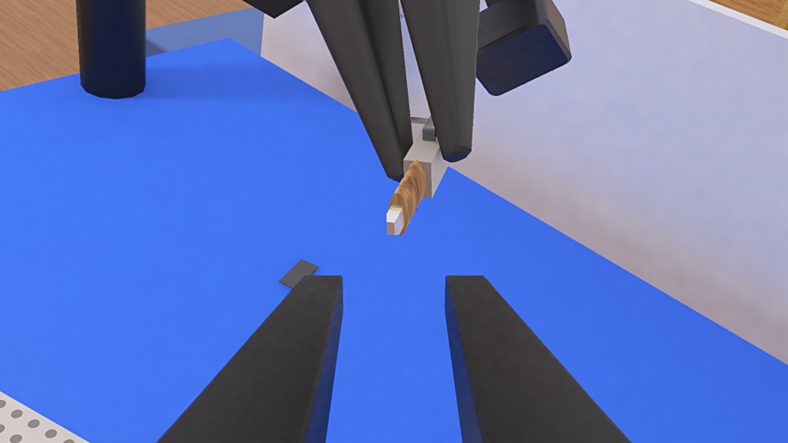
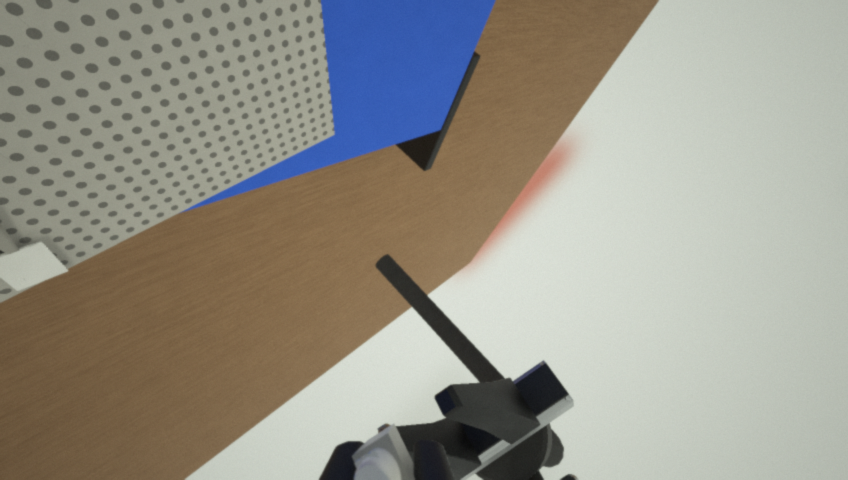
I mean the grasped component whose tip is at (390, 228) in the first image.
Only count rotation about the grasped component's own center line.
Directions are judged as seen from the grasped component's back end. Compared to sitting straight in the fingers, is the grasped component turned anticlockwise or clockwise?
anticlockwise
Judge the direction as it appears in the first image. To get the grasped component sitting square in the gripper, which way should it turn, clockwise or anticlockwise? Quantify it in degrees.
29° anticlockwise
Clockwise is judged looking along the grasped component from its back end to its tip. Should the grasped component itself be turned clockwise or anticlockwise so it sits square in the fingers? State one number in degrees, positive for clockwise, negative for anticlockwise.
29
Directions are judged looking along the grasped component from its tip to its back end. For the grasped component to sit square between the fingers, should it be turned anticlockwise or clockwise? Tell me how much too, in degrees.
29° anticlockwise
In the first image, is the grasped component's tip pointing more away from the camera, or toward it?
toward
